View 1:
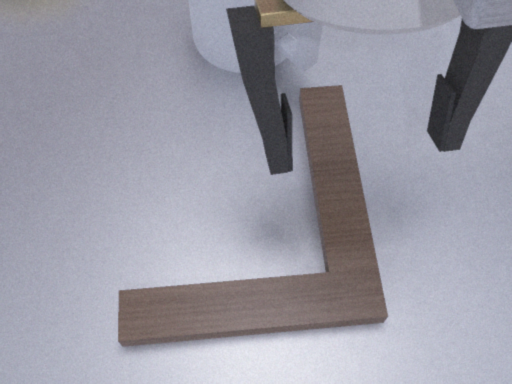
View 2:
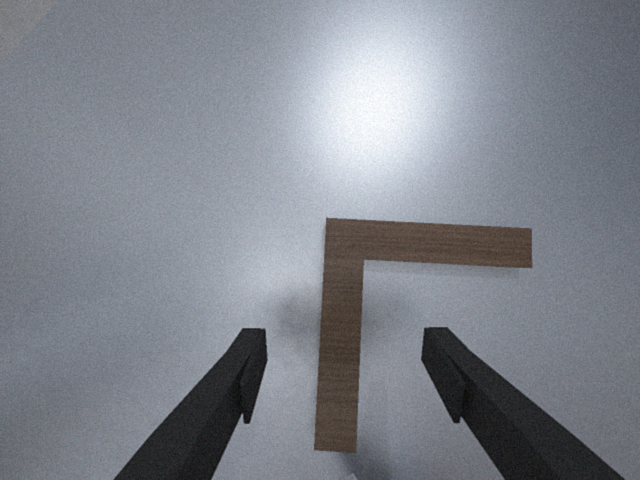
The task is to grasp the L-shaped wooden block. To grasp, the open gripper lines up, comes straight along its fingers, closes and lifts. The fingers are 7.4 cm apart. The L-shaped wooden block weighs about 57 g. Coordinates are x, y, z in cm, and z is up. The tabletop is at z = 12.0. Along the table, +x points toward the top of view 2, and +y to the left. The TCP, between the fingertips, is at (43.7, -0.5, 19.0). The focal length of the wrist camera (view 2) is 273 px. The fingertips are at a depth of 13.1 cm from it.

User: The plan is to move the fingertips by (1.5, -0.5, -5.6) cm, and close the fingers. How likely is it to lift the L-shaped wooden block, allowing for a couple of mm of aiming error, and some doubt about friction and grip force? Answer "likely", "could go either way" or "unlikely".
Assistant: could go either way

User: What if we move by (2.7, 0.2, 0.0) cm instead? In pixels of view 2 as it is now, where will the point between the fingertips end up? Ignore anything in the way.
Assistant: (338, 286)

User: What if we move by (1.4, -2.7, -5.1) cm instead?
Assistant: (378, 300)
